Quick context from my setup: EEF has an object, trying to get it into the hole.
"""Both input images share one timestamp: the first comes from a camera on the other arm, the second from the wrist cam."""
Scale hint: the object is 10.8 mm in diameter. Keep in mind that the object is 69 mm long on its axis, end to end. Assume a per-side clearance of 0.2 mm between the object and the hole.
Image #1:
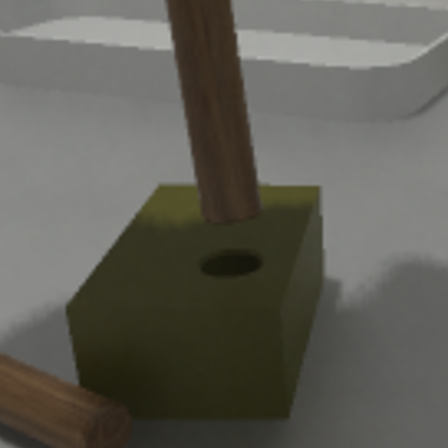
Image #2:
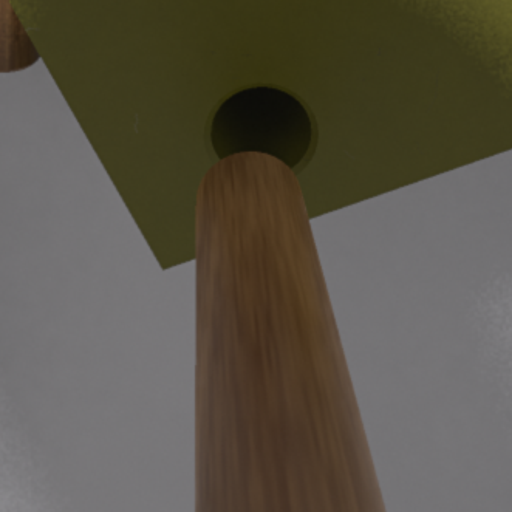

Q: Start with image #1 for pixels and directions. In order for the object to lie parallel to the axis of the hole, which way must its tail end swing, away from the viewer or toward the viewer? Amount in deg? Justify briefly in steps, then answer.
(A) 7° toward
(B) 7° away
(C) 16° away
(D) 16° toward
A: If it were straight, the object would be seen about 68° from end-on
It's seen about 75° from end-on
Its tail end leans 75 - 68 = 7° away from the viewer, so its tip points toward the viewer
=> A

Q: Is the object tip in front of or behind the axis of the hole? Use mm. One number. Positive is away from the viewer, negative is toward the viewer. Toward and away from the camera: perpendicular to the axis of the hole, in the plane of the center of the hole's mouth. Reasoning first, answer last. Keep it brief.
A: Image #1: tip at (232, 216), hole at (231, 262)
Image #2: tip at (248, 199), hole at (260, 136)
Let g be the gap along the axis, d the offset away from image #1's camera, and s the offset to the right in image #1
s ≈ 1.0 mm
In image #1 it looks 8.3 mm out along the axis: 0.9 g + 0.43 d = 8.3
In image #2 it looks -1.1 mm across the axis (right is positive): 0.79 d + 0.61 s = -1.1
Solving: g = 10.3 mm, d = -2.2 mm
=> -2.2

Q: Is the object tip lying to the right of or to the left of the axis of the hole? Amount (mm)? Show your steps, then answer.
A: Tip at (232, 216), hole at (231, 262)
Gap along the axis ≈ 10.1 mm
Pushed straight in, it lands at (237, 266)
Its miss has a component of 5.5 px to the right
Scale that way ≈ 5.48 px/mm
Offset = 5.5 / 5.48 = 1.0 mm
=> Right, 1.0 mm

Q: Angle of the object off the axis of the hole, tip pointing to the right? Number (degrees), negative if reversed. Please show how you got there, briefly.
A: Tip at (232, 216)
30 mm back along its center line: (206, 49)
If it were straight, that would be at (217, 52)
The difference has a component of 11.1 px to the left
At about 6.05 px/mm, that's 11.1 / 6.05 = 1.8 mm
Its tail end leans asin(1.8 / 30) = 3° that way, so its tip points to the right
=> 3
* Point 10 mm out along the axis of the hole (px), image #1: (226, 213)
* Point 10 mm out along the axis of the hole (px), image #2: (259, 181)
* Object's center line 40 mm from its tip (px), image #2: (278, 440)
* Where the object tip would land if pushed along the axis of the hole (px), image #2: (250, 153)
